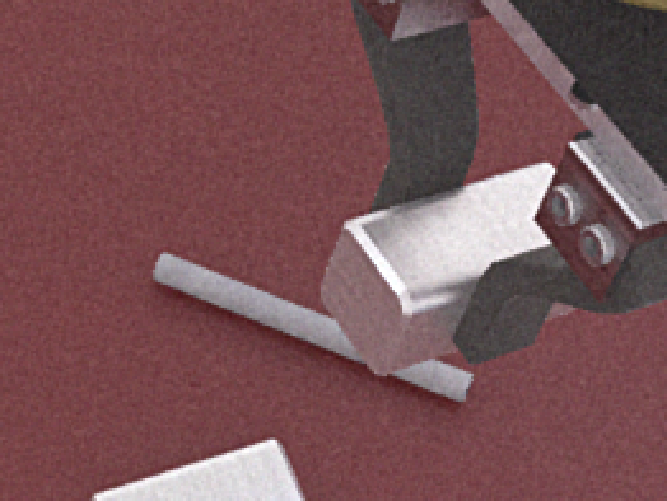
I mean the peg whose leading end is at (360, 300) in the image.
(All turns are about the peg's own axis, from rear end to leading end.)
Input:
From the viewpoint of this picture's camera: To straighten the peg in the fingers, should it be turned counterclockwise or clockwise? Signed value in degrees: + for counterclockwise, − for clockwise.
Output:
0
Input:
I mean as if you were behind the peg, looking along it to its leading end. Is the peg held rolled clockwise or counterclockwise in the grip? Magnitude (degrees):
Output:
0 deg
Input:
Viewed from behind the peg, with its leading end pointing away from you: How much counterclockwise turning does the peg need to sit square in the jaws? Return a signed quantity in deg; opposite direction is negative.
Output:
0
